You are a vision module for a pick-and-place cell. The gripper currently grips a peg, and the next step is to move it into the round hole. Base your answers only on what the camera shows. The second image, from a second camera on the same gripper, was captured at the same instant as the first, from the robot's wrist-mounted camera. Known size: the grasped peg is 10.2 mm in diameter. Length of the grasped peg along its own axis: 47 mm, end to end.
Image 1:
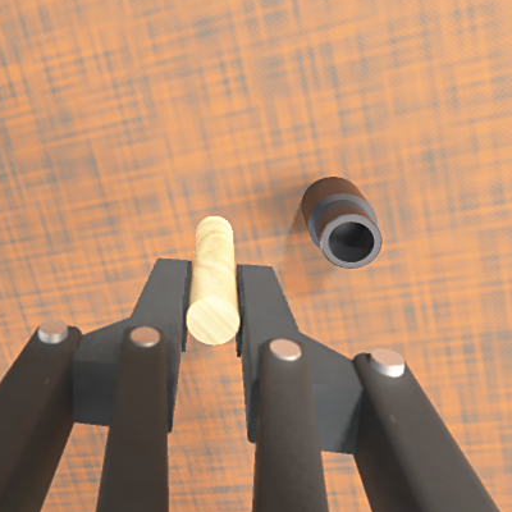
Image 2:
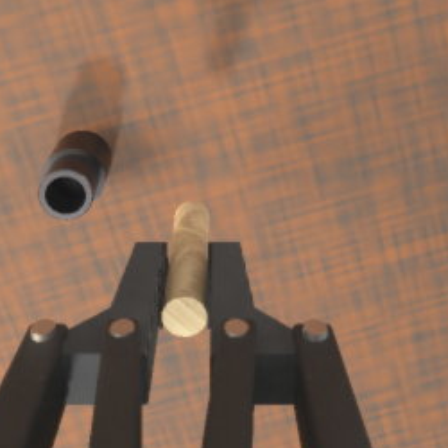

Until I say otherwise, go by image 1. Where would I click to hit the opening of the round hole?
(351, 242)

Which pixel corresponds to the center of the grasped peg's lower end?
(214, 233)

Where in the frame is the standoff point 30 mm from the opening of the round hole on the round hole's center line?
(377, 293)

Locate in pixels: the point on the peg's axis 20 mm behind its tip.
(213, 262)

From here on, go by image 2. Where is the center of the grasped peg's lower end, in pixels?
(191, 216)

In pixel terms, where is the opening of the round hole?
(65, 195)

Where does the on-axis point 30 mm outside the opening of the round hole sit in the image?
(43, 243)

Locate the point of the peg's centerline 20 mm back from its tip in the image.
(189, 252)

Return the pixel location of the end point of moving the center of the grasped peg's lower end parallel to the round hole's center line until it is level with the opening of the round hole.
(191, 202)

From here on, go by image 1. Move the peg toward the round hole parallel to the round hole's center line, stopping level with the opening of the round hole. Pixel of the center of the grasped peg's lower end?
(216, 220)

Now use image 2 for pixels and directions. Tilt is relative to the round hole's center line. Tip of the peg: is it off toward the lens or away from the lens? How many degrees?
Toward the lens, 2°

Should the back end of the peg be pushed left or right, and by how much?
Right, 2°

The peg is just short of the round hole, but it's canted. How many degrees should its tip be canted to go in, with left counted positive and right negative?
+2°

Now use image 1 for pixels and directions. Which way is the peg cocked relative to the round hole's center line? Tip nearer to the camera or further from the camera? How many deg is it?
1° further
